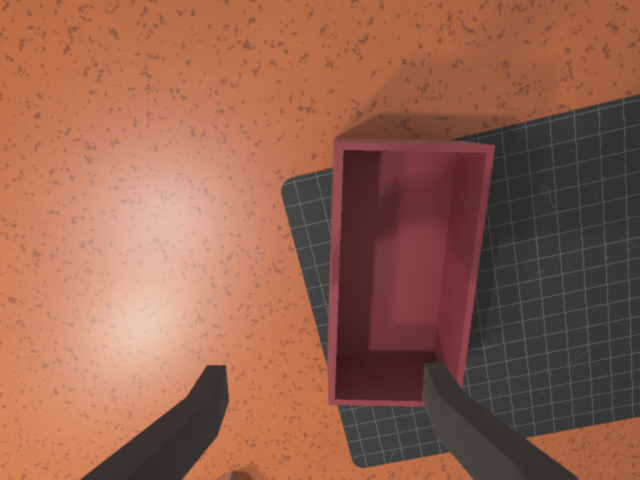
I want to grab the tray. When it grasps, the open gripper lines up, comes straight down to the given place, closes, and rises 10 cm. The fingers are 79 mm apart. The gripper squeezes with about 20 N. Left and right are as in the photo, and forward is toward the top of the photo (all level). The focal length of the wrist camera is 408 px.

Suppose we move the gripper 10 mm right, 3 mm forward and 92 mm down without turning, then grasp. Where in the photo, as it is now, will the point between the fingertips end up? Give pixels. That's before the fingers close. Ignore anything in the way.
[340, 286]

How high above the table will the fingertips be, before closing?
45 mm

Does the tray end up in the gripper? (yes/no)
yes

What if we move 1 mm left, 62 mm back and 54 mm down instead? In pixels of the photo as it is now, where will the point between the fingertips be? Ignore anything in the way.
[322, 418]

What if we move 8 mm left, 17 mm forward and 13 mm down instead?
[305, 328]
